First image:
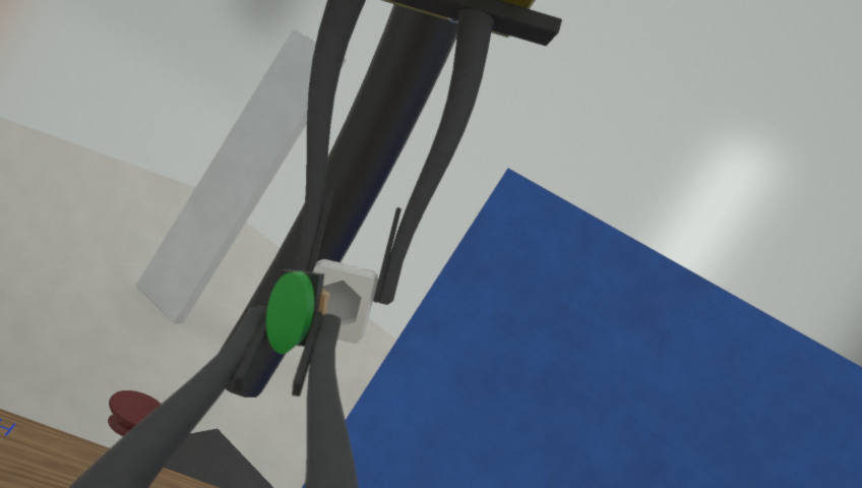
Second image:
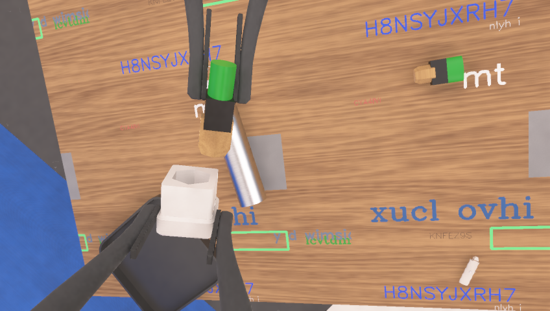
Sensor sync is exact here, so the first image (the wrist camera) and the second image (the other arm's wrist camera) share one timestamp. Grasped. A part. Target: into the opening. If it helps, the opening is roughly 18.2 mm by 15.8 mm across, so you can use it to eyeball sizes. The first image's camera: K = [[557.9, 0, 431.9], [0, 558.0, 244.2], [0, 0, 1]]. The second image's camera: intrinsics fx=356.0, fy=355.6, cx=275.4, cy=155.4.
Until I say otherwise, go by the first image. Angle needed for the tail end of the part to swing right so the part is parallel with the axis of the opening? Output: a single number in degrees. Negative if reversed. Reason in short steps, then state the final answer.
Tip at (309, 301)
30 mm back along its center line: (292, 310)
If it were straight, that would be at (296, 313)
The difference has a component of 3.5 px left
At about 3.62 px/mm, that's 3.5 / 3.62 = 1.0 mm
Its tail end leans asin(1.0 / 30) = 2° that way, so its tip points right
Final answer: 2
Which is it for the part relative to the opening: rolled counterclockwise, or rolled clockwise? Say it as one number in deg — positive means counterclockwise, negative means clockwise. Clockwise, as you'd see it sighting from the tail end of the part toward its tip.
7
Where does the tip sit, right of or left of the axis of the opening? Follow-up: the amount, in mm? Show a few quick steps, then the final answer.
Tip at (309, 301), opening at (336, 304)
Gap along the axis ≈ 12.4 mm
Pushed straight in, it lands at (313, 298)
Its miss has a component of 23.6 px left
Scale that way ≈ 2.83 px/mm
Offset = 23.6 / 2.83 = 8.3 mm
Final answer: Left, 8.3 mm
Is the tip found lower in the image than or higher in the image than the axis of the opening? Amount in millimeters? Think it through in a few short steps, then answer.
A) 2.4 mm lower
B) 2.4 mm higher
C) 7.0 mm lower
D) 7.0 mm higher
Tip at (309, 301), opening at (336, 304)
Gap along the axis ≈ 12.4 mm
Pushed straight in, it lands at (313, 298)
Its miss has a component of 6.7 px up in the image
Scale that way ≈ 2.79 px/mm
Offset = 6.7 / 2.79 = 2.4 mm
Final answer: B
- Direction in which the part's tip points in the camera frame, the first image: [-0.07, 0.03, 1.00]
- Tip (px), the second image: (213, 152)
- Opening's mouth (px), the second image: (191, 176)
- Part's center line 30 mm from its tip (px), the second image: (221, 85)
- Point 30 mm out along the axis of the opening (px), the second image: (195, 111)
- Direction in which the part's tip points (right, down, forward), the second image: [-0.17, 0.93, 0.34]
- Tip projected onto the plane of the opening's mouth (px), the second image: (211, 178)
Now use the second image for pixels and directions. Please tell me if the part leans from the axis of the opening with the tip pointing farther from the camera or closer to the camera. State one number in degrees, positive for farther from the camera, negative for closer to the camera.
1
